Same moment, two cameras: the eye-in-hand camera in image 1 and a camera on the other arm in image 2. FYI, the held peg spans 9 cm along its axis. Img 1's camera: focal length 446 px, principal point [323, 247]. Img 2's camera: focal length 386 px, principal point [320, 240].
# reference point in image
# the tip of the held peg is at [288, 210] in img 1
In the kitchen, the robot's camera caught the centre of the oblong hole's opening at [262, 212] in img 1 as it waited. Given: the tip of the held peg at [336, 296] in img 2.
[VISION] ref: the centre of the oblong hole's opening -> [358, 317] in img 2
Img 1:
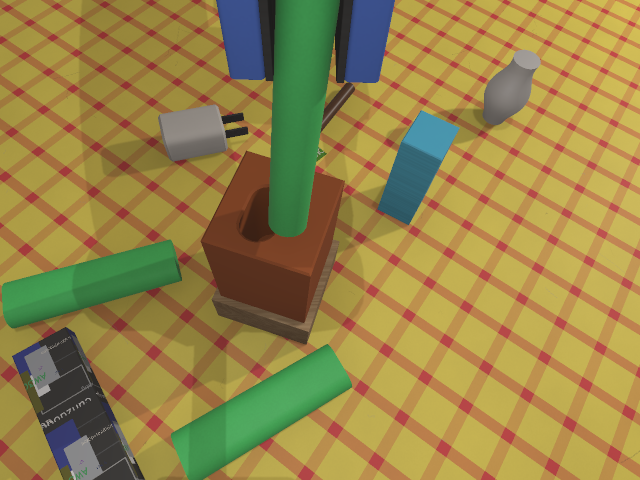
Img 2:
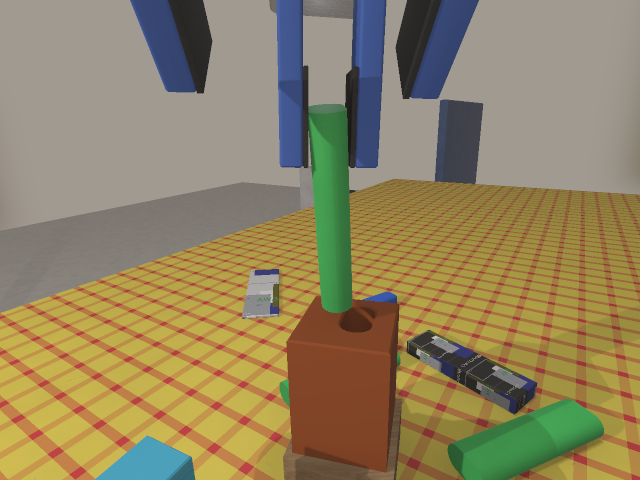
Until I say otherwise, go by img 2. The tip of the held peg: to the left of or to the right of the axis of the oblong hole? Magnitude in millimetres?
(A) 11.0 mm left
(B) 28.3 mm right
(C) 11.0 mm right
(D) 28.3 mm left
A

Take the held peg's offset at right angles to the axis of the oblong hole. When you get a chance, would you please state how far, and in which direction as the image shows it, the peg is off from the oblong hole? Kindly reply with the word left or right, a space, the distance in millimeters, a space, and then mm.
left 11.0 mm

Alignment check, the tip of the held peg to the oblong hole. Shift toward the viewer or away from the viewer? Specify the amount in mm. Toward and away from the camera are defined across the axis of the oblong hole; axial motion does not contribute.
3.2 mm toward

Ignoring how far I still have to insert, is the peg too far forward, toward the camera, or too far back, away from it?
It's too far back.

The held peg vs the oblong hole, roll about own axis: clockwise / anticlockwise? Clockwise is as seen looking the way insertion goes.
anticlockwise

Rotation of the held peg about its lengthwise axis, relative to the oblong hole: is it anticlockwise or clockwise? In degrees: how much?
18° anticlockwise

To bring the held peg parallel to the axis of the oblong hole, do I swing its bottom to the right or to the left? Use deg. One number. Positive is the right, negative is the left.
-2

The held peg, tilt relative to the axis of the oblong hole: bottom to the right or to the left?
right

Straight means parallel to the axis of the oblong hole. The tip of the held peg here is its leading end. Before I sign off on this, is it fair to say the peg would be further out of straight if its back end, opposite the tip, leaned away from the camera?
No

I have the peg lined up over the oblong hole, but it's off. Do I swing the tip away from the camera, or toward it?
Toward the camera.
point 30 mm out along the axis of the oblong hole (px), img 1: [259, 169]
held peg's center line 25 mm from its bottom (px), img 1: [292, 163]
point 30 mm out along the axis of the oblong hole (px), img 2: [358, 260]
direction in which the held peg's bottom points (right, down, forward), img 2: [0.06, 0.89, 0.44]
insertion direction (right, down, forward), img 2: [0.02, 0.95, 0.30]
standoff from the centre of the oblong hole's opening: 9.8 mm
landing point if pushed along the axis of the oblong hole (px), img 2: [336, 314]
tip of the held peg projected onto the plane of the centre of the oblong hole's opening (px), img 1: [287, 222]
